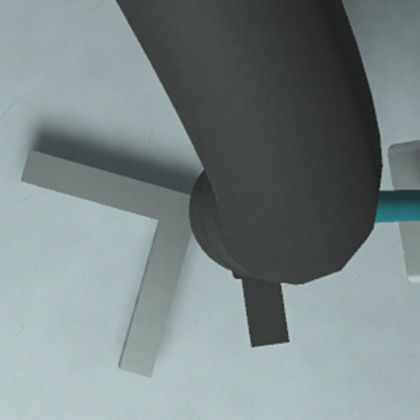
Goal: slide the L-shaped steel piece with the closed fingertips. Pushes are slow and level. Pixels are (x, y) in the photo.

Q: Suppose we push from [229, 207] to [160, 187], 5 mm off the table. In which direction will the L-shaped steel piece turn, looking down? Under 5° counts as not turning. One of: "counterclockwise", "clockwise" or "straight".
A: counterclockwise
